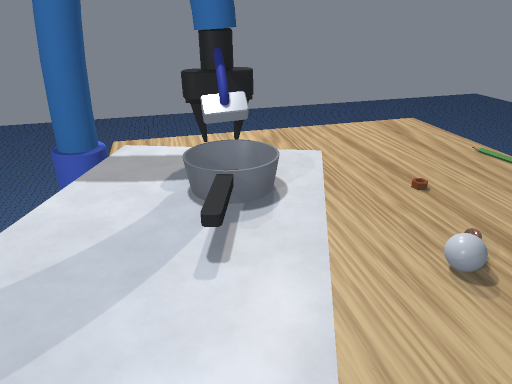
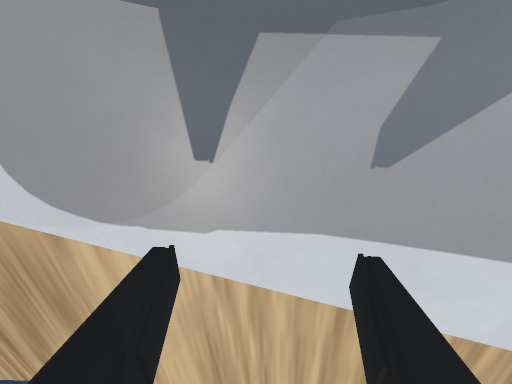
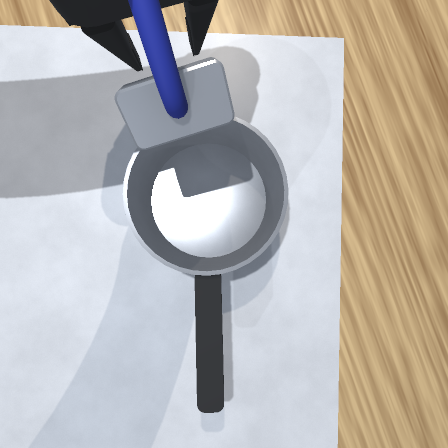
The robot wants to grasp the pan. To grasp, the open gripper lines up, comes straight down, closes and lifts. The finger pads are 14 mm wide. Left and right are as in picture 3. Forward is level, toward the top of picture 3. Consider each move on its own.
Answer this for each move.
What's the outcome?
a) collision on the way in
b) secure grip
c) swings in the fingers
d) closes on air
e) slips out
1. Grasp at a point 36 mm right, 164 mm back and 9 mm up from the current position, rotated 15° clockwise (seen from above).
d
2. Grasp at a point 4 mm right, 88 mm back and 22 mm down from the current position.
a
